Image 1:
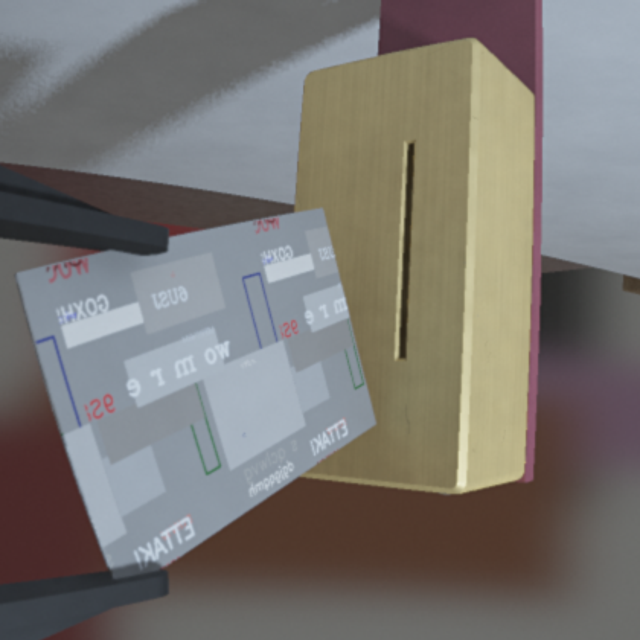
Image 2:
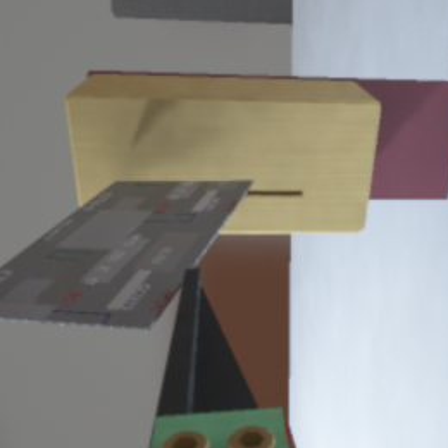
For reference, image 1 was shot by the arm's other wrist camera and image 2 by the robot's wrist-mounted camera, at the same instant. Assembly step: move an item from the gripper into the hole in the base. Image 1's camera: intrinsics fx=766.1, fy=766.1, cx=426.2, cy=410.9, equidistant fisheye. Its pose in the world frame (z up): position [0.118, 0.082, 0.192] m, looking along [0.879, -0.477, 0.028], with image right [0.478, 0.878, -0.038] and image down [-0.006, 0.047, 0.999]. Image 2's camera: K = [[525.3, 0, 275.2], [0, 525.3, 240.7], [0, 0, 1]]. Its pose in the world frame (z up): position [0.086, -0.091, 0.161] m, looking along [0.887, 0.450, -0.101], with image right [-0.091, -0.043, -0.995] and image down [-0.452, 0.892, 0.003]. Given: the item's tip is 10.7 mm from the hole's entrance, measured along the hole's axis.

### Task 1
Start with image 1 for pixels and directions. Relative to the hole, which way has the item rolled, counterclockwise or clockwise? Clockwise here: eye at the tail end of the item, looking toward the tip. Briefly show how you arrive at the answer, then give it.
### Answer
Across its tip, its midline runs from (323, 213) to (373, 418)
Matched to the hole, that would run from (334, 211) to (362, 418)
So it's rolled about 8° counterclockwise
=> Counterclockwise

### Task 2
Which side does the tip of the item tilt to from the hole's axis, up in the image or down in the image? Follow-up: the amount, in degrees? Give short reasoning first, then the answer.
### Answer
Tip at (348, 317)
50 mm back along its center line: (210, 375)
If it were straight, that would be at (199, 293)
The difference has a component of 77.0 px down in the image
At about 5.3 px/mm, that's 77.0 / 5.3 = 14.5 mm
Its tail end leans asin(14.5 / 50) = 17° that way, so its tip points up in the image
=> Up, 17°

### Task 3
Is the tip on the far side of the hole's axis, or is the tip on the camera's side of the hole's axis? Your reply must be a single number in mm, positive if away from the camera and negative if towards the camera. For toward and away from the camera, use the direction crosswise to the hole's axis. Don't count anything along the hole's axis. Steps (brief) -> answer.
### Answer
Image 1: tip at (348, 317), hole at (405, 247)
Image 2: tip at (182, 181), hole at (232, 193)
Let g be the gap along the axis, d the offset away from image 1's camera, and s the offset downward in image 1
s ≈ 20.0 mm
In image 1 it looks 7.2 mm out along the axis: 0.53 g + 0.84 d - 0.08 s = 7.2
In image 2 it looks -5.0 mm out along the axis: 0.37 g - 0.89 d - 0.28 s = -5.0
Solving: g = 10.7 mm, d = 3.8 mm
=> 3.8

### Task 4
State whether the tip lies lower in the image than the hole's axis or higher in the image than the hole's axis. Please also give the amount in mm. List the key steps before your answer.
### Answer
Tip at (348, 317), hole at (405, 247)
Gap along the axis ≈ 10.7 mm
Pushed straight in, it lands at (372, 321)
Its miss has a component of 79.8 px down in the image
Scale that way ≈ 4.0 px/mm
Offset = 79.8 / 4.0 = 20.0 mm
=> Lower, 20.0 mm

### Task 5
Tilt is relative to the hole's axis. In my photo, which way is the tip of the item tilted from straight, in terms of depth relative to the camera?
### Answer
Away from the camera

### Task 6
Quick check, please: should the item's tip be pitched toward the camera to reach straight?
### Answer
Yes

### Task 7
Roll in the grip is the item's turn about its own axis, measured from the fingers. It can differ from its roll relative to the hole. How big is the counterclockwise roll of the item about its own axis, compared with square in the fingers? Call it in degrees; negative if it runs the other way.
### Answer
5
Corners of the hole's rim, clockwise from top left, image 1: (406, 144), (413, 143), (404, 357), (397, 357)
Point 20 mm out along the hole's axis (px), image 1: (360, 232)
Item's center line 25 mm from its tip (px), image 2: (153, 209)
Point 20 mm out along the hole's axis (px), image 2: (233, 213)
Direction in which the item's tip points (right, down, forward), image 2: [0.22, -0.46, 0.86]
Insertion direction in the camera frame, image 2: [-0.09, -0.45, 0.89]
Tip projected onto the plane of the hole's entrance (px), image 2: (184, 171)

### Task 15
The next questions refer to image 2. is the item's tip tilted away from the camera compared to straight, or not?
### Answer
no
